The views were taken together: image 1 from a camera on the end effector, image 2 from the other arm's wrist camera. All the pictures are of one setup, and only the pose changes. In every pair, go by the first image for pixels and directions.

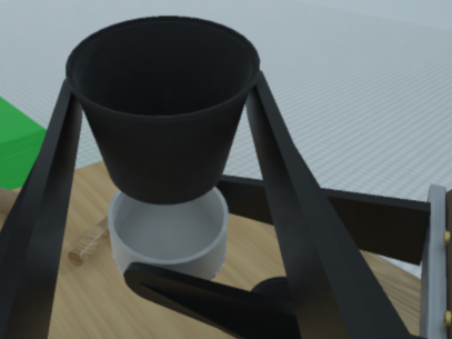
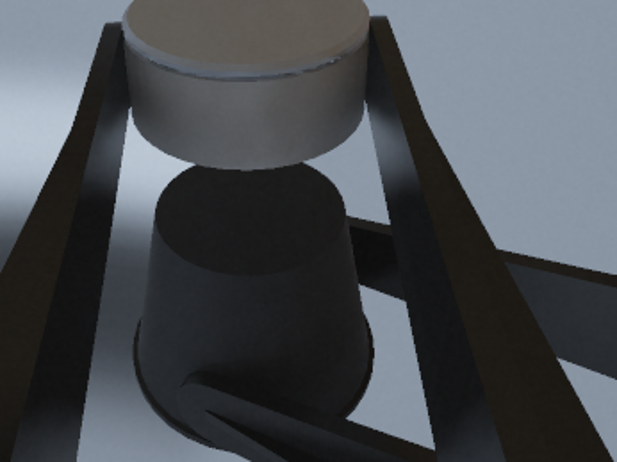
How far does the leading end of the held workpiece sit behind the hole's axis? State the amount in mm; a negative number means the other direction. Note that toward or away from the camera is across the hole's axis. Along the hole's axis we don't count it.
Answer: 0.0

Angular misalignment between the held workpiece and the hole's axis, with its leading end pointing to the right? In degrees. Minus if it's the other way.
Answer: 0

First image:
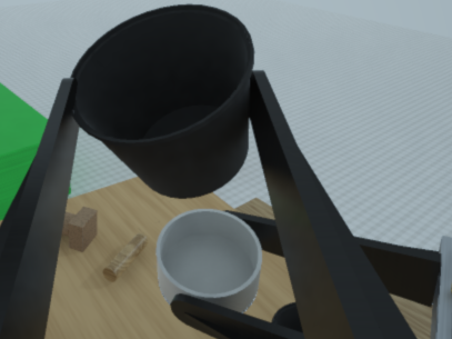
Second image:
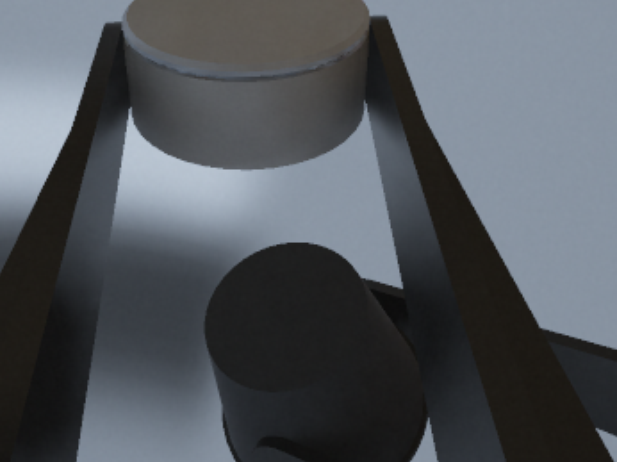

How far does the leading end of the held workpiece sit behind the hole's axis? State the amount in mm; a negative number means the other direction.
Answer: -6.1

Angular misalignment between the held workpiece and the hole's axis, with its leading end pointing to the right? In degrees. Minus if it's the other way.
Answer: +14

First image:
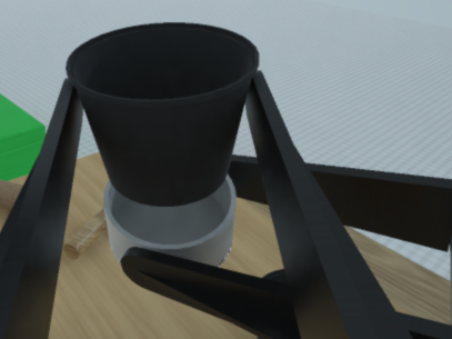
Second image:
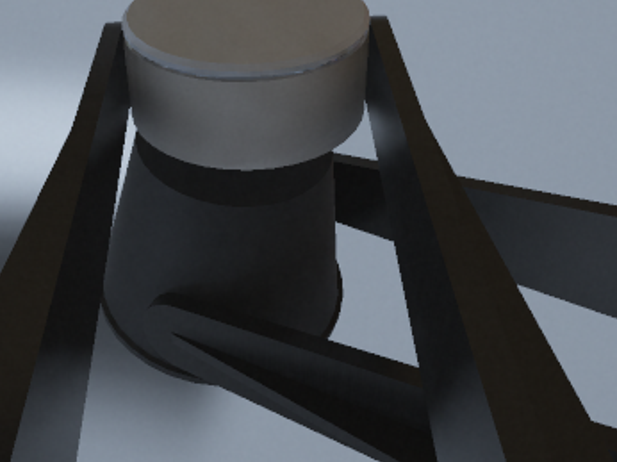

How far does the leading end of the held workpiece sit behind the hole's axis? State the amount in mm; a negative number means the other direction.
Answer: +3.8

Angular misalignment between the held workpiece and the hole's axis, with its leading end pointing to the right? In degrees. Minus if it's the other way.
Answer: +1

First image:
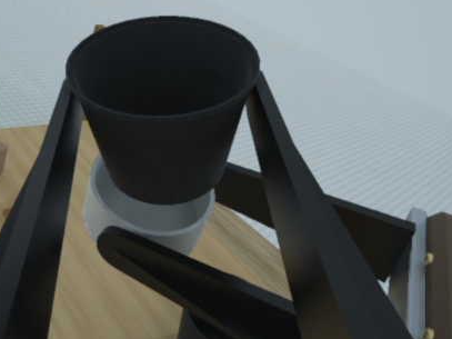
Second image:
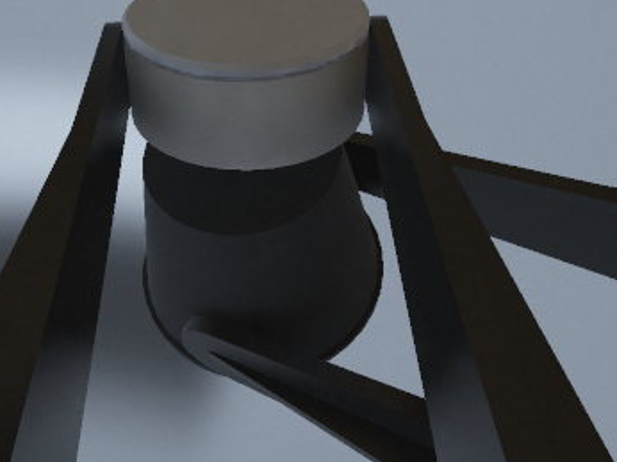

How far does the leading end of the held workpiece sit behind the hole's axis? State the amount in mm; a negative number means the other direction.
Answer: +1.4

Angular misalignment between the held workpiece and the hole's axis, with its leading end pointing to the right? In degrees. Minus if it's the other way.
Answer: +15

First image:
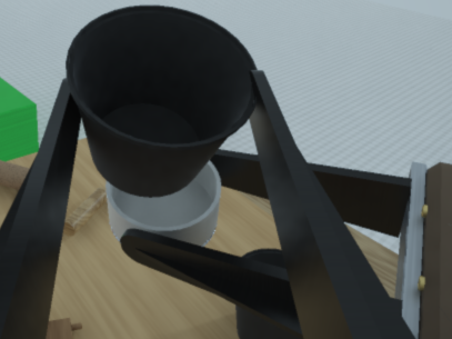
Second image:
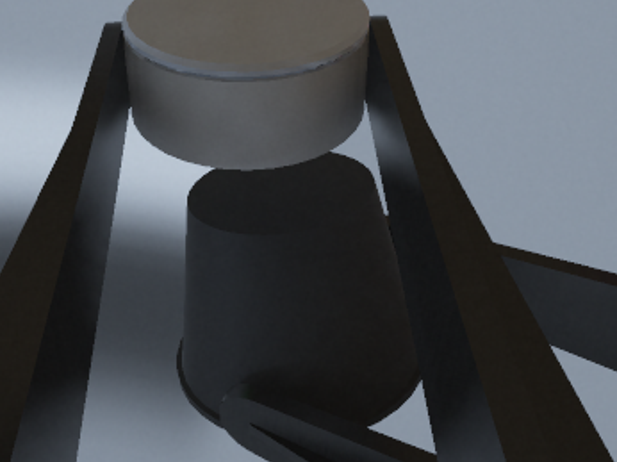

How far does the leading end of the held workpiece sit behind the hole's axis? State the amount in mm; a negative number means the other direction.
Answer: -5.3

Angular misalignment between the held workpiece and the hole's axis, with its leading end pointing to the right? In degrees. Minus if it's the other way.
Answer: -8
